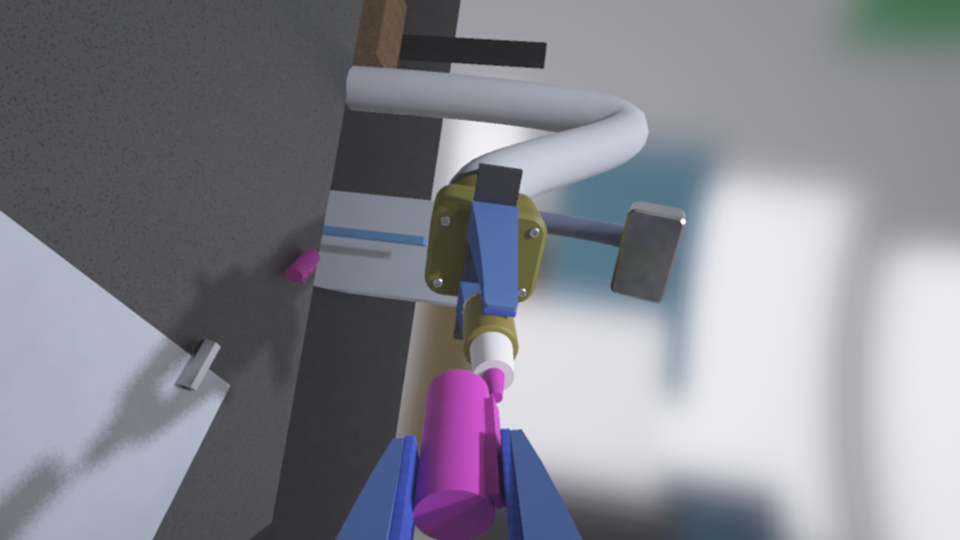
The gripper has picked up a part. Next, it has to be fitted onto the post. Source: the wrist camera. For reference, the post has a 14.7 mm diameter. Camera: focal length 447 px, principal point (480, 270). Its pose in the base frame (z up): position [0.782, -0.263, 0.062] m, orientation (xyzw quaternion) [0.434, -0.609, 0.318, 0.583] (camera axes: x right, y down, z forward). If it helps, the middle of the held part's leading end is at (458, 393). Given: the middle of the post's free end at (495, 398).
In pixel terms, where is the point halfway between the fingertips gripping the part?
(459, 448)
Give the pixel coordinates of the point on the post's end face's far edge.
(495, 403)
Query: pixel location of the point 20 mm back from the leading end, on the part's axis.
(456, 449)
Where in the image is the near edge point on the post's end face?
(495, 392)
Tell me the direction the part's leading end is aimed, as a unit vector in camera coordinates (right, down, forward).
[-0.02, -0.46, 0.89]
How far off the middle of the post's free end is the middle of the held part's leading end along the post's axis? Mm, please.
1.3 mm
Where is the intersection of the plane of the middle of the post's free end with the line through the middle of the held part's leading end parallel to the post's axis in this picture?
(458, 389)
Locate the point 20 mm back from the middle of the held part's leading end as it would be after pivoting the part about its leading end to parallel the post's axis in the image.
(457, 447)
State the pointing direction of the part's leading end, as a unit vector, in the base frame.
[0.03, -0.98, -0.18]
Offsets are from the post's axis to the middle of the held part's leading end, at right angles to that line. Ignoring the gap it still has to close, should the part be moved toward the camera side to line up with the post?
No
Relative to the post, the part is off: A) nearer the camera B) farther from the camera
A
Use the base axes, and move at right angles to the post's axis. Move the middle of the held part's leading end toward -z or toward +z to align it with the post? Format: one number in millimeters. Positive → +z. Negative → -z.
11.0
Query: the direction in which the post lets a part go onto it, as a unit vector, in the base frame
[0.00, -0.98, -0.19]
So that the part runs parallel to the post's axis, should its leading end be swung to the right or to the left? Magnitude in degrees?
1 degree left
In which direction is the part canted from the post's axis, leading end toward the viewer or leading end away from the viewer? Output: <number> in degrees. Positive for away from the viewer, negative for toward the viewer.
-2
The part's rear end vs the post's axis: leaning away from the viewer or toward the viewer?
Away
